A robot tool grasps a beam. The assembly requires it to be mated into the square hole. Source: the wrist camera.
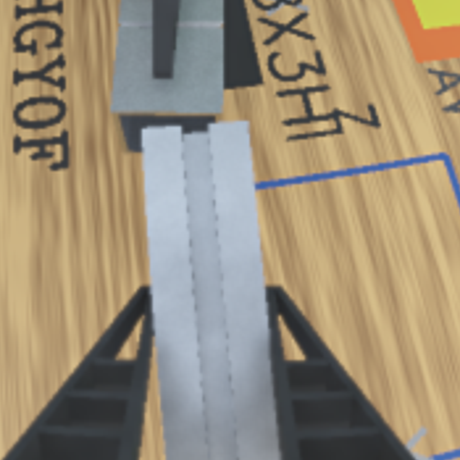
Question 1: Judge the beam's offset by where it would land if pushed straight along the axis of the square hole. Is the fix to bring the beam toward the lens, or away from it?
Away from the lens, 15 mm.
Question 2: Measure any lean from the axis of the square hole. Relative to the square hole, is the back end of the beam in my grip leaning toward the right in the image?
Yes
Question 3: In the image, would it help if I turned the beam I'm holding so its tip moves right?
Yes
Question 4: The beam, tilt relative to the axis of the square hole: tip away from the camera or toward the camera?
Toward
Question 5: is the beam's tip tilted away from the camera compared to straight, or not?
no
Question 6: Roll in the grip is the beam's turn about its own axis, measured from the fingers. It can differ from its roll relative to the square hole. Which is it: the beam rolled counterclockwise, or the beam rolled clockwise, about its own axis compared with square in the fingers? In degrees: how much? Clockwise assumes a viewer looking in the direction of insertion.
0 degrees
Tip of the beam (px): (195, 139)
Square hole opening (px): (169, 134)
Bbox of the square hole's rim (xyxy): [118, 114, 215, 153]
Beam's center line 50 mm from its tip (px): (217, 391)
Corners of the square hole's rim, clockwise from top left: (118, 114), (215, 115), (215, 153), (128, 151)
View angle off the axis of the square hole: 66 degrees
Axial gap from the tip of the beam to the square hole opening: 8 mm
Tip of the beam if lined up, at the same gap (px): (168, 166)
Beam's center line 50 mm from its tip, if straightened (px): (191, 392)
